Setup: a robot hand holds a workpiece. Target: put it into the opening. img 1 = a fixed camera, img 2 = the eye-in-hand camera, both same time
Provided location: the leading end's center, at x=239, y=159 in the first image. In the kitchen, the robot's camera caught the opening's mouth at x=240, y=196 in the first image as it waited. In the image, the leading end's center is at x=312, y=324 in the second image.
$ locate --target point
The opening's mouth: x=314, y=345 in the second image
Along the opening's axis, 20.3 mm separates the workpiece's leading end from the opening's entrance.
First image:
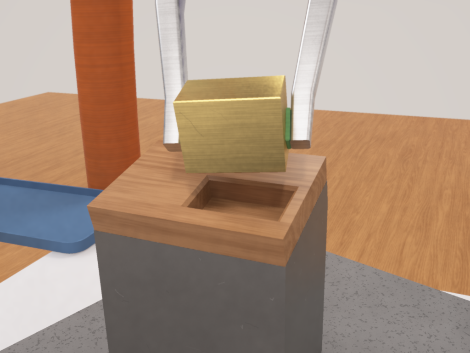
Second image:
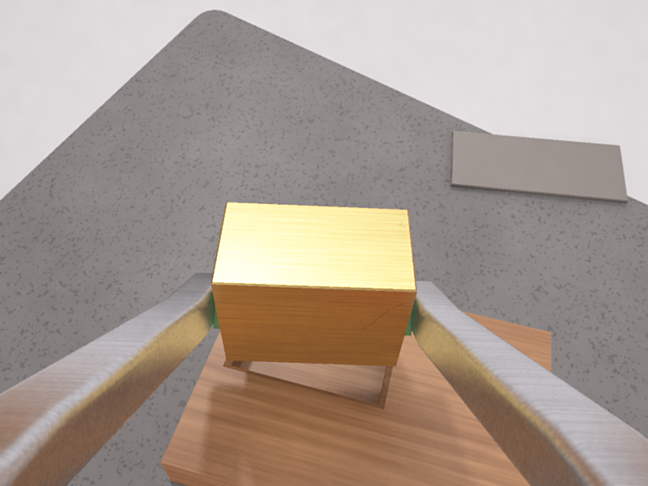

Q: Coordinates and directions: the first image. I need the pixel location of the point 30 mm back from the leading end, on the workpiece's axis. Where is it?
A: x=232, y=105

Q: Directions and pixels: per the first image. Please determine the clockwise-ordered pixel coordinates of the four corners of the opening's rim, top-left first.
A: x=208, y=177, x=294, y=188, x=277, y=218, x=185, y=204

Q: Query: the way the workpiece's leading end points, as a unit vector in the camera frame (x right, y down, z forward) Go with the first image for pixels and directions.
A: [0.11, 0.85, 0.51]

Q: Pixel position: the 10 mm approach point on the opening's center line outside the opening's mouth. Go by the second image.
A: x=315, y=330

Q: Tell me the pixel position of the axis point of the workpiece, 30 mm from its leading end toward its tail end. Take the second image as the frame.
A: x=315, y=265

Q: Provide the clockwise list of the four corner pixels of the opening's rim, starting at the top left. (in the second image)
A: x=258, y=295, x=394, y=329, x=379, y=402, x=230, y=362

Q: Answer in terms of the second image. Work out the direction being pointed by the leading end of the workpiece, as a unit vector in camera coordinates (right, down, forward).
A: [-0.04, 0.64, 0.76]

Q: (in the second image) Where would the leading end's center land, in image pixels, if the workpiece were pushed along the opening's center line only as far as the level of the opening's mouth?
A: x=311, y=355

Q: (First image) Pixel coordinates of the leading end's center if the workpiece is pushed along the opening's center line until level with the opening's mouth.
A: x=243, y=192

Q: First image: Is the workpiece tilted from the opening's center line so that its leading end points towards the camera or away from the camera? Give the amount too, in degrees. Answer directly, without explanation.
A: 0°

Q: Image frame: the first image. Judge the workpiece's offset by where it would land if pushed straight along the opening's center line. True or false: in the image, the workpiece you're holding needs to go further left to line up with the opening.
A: True

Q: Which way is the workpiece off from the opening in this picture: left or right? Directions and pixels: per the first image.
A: right

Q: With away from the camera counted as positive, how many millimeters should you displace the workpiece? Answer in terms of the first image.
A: -4 mm

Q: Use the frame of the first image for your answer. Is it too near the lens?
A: No

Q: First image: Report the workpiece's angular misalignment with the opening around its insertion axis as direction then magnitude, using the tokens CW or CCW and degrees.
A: CCW 14

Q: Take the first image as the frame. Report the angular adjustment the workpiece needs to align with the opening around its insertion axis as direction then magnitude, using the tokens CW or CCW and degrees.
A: CW 14
